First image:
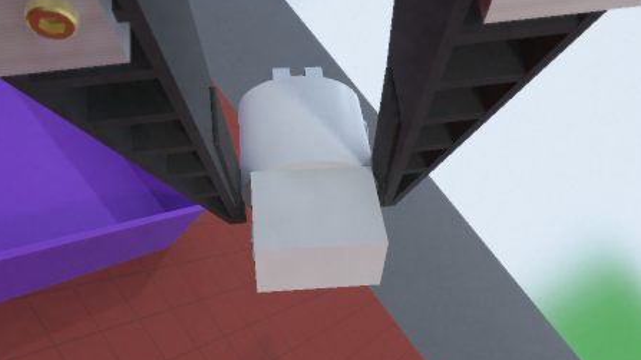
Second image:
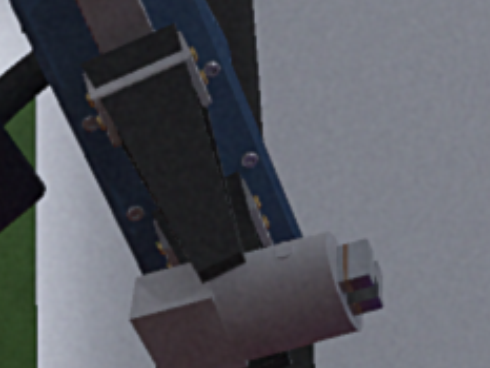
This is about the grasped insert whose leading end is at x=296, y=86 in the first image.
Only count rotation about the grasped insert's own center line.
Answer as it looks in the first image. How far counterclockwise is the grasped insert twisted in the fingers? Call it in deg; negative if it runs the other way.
-5
